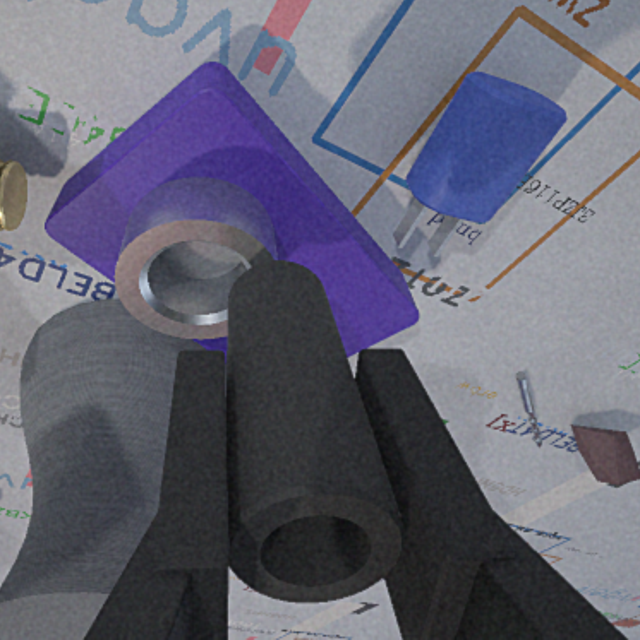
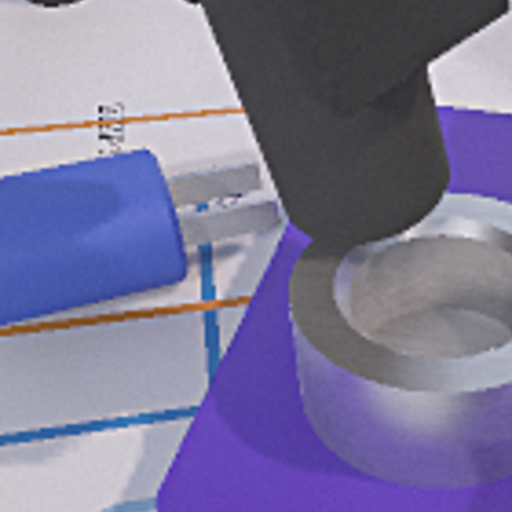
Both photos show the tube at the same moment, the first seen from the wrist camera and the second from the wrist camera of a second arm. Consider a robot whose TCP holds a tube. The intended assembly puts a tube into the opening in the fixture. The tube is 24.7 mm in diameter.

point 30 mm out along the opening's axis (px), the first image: [191, 387]
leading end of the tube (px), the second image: [365, 181]
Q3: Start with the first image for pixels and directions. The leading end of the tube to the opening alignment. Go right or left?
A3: left
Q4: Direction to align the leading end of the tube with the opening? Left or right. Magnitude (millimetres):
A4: left, 19.8 mm
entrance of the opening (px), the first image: [198, 285]
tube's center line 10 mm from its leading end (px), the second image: [349, 129]
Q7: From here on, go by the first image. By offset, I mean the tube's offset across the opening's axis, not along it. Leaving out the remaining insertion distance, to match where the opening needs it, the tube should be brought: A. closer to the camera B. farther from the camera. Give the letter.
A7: A
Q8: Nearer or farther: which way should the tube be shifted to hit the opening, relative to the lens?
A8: Nearer
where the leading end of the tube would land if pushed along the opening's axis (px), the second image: [367, 209]
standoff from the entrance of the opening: 5.1 mm
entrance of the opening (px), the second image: [442, 283]
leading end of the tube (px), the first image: [277, 303]
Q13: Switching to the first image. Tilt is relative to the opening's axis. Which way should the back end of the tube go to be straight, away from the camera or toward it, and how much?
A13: Away from the camera, 13.0 degrees.
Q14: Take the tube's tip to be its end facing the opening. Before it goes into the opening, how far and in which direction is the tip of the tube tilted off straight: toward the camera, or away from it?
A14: 13.0° away from the camera
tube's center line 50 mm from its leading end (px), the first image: [304, 481]
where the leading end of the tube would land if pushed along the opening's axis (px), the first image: [275, 289]
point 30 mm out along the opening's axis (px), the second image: [442, 92]
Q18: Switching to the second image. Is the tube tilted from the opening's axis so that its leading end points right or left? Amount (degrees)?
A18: right, 10.2 deg
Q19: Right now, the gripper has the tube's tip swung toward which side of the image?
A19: Right
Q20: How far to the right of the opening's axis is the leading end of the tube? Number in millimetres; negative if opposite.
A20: -10.3
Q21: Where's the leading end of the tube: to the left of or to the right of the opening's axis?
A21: left
